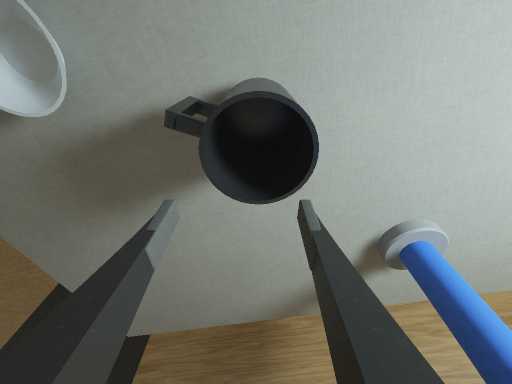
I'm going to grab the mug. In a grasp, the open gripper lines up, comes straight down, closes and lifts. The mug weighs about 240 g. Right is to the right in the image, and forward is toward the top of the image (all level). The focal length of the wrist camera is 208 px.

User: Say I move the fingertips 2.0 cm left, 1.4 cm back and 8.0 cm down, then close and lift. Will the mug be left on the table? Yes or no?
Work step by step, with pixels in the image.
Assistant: Open fingertips: (187, 166) and (258, 166)
Their height above the table: 5.9 cm
Way in: clear.
The fingers overlap it by 3.5 cm from their tips.
Width at the pads: 1.3 cm
Once gripped, the pads press on it head-on.
Weight: about 240 g
Center of mass: (252, 130), 3.6 cm horizontally from the middle of where it's gripped
The pads can hold that.
Answer: No

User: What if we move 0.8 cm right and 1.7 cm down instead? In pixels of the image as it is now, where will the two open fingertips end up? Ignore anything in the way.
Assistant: (201, 191) and (307, 191)
